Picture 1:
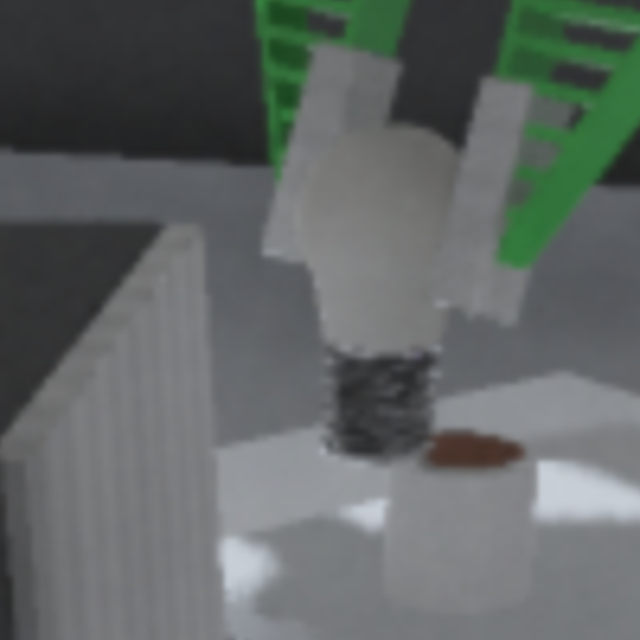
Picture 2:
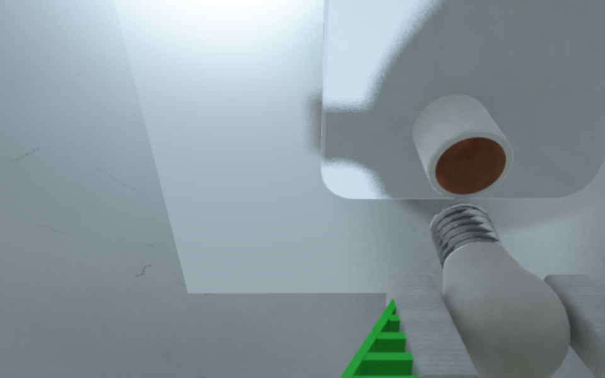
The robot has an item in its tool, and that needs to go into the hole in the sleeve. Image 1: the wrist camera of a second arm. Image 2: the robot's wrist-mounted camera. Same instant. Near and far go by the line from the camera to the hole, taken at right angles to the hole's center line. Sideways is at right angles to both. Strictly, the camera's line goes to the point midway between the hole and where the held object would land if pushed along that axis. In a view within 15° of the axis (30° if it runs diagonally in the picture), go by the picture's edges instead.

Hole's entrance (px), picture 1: (464,450)
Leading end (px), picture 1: (376,449)
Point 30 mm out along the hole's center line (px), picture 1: (479,215)
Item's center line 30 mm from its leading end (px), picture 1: (390,206)
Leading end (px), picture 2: (458,223)
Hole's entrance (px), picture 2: (470,167)
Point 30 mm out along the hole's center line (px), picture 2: (522,266)
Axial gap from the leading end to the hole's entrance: 2.7 mm
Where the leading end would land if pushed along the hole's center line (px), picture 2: (455,216)
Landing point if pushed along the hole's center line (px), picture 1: (374,471)
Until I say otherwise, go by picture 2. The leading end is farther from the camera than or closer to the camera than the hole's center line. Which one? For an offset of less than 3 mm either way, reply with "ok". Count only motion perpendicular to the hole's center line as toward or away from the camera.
Farther
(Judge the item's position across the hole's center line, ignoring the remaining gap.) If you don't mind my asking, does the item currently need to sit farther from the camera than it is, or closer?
closer
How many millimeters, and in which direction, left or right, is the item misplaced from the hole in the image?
7.5 mm, left
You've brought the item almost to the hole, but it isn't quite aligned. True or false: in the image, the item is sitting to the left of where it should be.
True
